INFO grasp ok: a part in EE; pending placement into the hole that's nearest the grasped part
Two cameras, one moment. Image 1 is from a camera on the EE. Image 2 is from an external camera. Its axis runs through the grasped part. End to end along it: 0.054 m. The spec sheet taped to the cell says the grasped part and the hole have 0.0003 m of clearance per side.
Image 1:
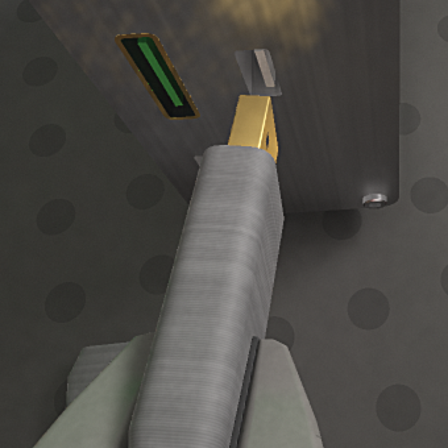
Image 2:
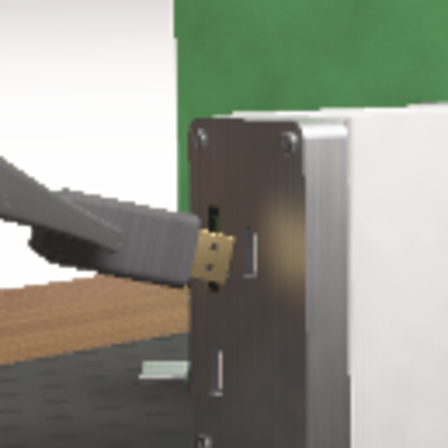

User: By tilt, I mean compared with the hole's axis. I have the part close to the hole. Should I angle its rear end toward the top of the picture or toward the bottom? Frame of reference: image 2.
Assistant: Bottom
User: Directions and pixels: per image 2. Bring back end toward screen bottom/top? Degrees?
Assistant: Toward screen bottom, 14°
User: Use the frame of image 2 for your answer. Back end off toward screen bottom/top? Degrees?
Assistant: Toward screen top, 14°
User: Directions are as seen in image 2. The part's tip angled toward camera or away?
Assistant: toward
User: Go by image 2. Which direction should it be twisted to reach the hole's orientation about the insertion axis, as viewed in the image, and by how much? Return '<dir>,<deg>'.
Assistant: counterclockwise,3
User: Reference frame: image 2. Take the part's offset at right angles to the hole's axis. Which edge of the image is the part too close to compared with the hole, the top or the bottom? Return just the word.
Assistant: bottom
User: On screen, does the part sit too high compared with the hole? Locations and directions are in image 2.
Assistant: No
